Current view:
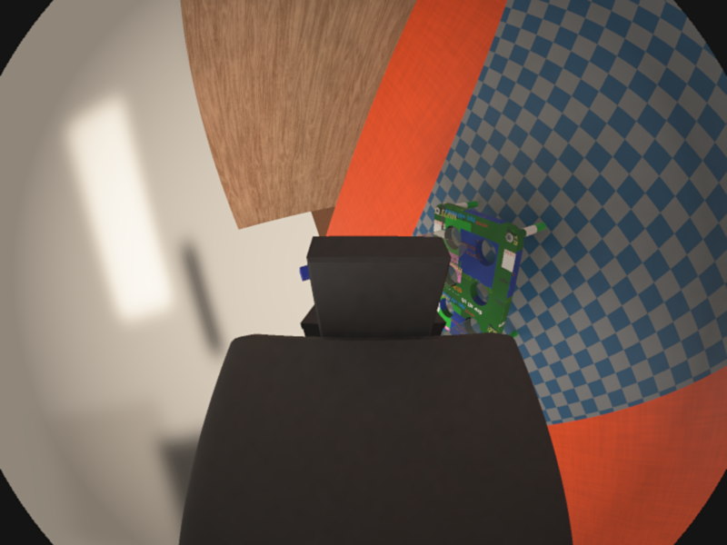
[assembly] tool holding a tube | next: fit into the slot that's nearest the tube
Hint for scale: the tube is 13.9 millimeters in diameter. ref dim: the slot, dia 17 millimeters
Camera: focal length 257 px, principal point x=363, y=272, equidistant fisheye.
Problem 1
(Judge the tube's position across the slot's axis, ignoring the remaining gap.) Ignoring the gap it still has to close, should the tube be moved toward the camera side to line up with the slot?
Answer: Yes

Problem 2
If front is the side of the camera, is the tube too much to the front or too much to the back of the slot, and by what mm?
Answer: Too much to the back, 3.4 mm.

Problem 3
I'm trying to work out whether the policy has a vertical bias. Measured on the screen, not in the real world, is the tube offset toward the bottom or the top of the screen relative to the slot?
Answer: Top

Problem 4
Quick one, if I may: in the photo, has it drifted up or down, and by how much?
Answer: Up, 7.0 mm
